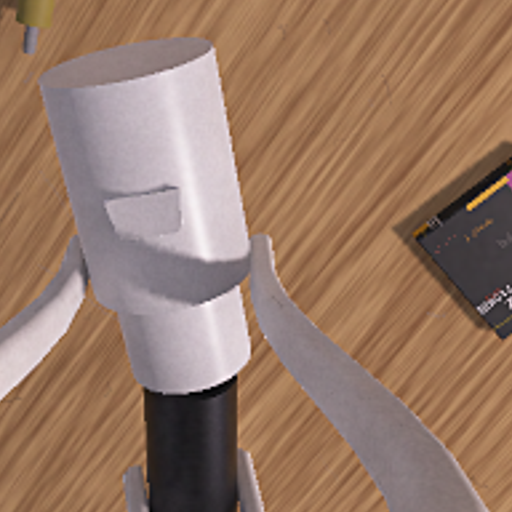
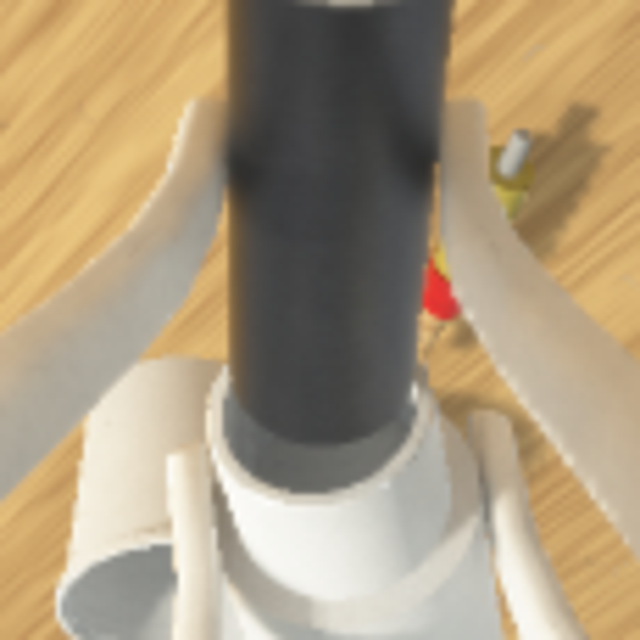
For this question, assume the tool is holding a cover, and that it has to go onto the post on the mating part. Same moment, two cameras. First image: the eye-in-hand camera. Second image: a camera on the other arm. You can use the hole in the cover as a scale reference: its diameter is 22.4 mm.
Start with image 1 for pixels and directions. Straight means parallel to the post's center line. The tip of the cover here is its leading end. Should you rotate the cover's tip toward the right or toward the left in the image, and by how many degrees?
Toward the left, 10°
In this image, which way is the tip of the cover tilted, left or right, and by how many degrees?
Right, 10 degrees
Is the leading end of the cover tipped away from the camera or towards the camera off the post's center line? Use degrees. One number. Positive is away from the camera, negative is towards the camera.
-1
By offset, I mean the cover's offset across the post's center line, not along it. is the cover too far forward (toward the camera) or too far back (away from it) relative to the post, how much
too far forward, 1.8 mm
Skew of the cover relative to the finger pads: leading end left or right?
Right
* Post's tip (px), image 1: (190, 373)
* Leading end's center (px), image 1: (191, 359)
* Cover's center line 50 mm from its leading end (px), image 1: (142, 138)
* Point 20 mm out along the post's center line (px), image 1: (188, 292)
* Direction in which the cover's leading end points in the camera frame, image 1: [0.18, 0.90, 0.39]
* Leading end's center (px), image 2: (319, 406)
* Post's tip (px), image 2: (322, 367)
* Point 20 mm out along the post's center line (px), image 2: (317, 467)
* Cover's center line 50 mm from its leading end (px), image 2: (373, 614)
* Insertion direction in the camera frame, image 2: [0.07, -0.69, -0.72]
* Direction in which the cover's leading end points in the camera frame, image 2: [-0.10, -0.66, -0.75]
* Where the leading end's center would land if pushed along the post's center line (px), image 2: (320, 380)
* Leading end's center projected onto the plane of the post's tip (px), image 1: (192, 378)
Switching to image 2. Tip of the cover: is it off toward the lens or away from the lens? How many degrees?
Toward the lens, 2°
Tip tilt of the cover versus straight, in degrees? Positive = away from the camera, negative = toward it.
-2°
